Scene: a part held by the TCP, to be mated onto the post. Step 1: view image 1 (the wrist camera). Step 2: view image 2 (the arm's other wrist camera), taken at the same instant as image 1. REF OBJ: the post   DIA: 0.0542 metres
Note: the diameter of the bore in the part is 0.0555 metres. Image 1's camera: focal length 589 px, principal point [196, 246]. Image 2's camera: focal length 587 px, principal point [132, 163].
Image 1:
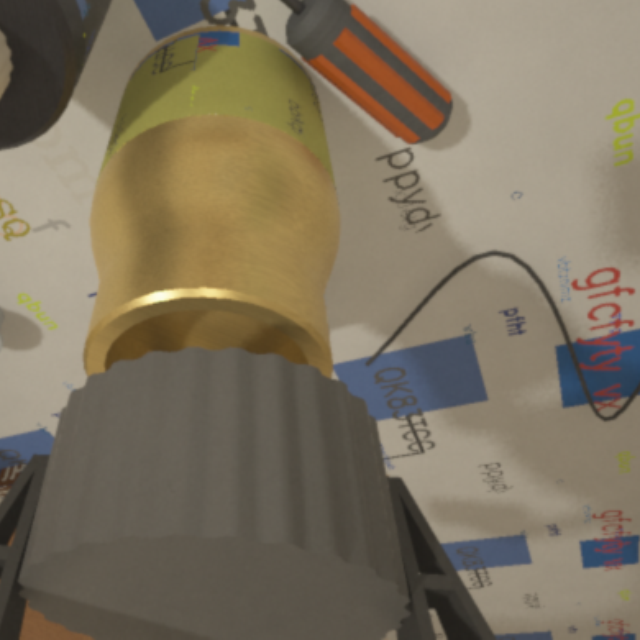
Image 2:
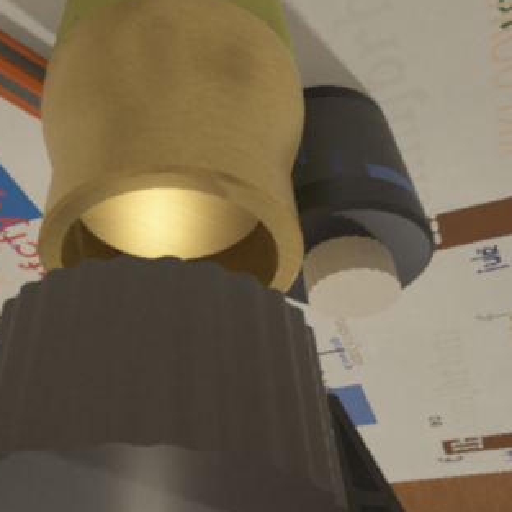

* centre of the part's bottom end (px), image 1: [216, 442]
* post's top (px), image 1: [206, 377]
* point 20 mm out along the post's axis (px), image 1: [201, 465]
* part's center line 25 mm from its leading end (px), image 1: [211, 588]
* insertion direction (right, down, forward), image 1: [0.06, -0.68, 0.73]
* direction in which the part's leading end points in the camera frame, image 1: [0.06, -0.68, 0.73]
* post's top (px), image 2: [168, 264]
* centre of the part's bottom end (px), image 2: [152, 353]
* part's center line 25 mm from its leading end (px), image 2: [147, 499]
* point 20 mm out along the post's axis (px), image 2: [167, 354]
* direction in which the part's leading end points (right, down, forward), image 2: [0.06, -0.68, 0.73]
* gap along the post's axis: 17.5 mm
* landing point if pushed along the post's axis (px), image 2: [154, 276]
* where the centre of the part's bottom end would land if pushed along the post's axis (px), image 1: [219, 366]
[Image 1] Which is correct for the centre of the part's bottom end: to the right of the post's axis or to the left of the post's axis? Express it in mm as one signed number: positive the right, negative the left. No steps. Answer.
2.6
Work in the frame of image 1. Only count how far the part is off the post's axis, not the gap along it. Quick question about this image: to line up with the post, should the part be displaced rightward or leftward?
It should be displaced leftward.
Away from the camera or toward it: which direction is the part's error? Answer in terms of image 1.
Toward the camera.
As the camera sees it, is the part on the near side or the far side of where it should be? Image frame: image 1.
the near side
